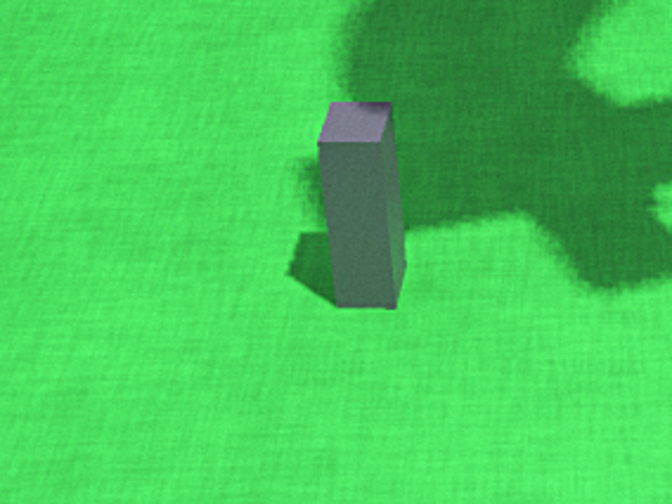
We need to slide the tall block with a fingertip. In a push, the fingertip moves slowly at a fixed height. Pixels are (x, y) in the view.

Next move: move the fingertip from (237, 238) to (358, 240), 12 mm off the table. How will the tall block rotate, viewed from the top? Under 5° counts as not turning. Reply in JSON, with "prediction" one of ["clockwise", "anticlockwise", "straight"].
{"prediction": "clockwise"}
